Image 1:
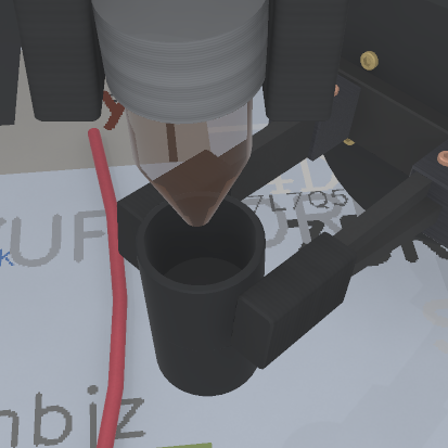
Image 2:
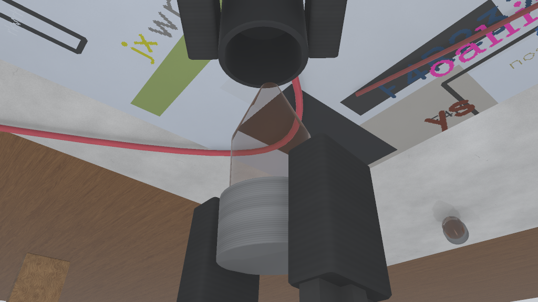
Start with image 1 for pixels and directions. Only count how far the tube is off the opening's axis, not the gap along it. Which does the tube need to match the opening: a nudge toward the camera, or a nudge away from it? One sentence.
It needs a nudge away from the camera.

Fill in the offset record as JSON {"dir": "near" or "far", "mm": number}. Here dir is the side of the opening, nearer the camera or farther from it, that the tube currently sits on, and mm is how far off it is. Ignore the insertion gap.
{"dir": "near", "mm": 2.5}
